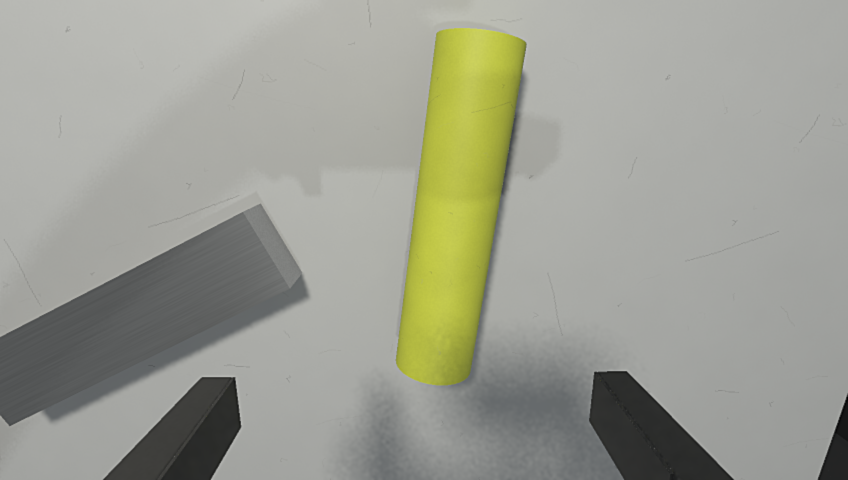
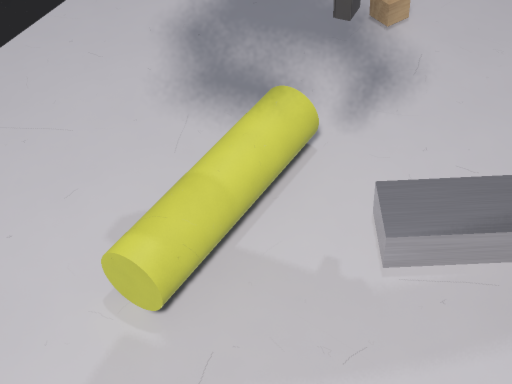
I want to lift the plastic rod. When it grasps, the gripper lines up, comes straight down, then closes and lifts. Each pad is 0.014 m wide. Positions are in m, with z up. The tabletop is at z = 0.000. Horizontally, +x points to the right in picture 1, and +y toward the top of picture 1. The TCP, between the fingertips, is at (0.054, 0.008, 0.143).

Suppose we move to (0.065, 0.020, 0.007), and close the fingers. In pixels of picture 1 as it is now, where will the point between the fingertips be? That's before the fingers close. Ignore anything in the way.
(435, 229)

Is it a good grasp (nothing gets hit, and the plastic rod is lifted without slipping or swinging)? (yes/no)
yes

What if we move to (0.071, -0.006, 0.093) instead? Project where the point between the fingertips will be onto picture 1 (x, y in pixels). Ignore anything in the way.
(463, 351)

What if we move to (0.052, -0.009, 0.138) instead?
(408, 445)

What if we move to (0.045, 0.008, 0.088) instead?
(391, 310)

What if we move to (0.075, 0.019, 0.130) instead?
(494, 331)

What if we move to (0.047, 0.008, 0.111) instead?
(393, 339)

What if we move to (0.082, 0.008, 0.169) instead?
(568, 479)

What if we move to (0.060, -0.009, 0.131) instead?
(437, 425)
